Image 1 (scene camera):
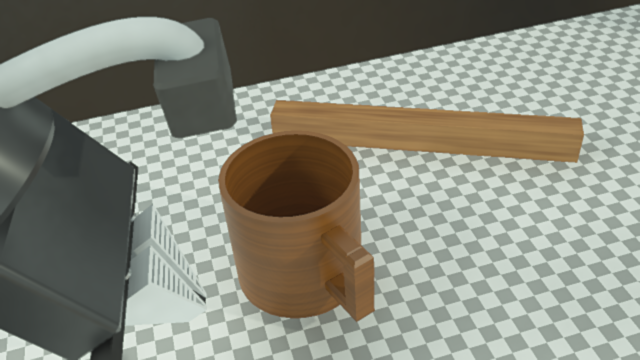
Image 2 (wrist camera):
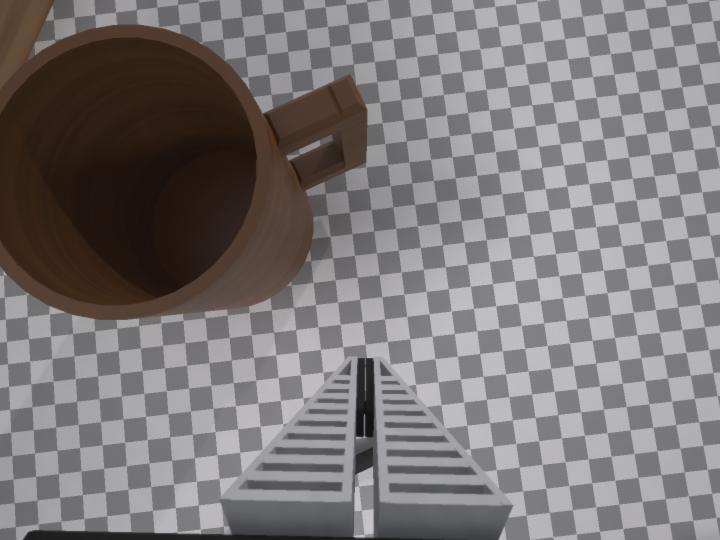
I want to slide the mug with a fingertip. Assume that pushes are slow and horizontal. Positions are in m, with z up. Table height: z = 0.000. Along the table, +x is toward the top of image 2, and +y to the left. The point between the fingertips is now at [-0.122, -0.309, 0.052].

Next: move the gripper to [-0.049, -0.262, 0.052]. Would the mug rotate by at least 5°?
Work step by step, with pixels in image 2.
The push goes from [365, 371] to [214, 135].
In image 2, it goes mostly up.
The center of mass is at [215, 202]. Projected to the push's height, it's at [188, 186].
The push's line passes right of the center of mass.
Pushing up, right of the center of mass, turns it counterclockwise.
Answer: Yes.

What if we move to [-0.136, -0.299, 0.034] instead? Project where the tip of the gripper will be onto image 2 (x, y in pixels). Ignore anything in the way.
[334, 400]

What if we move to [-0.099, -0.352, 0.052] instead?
[506, 295]

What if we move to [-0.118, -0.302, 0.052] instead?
[339, 358]

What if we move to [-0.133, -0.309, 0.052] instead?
[365, 407]
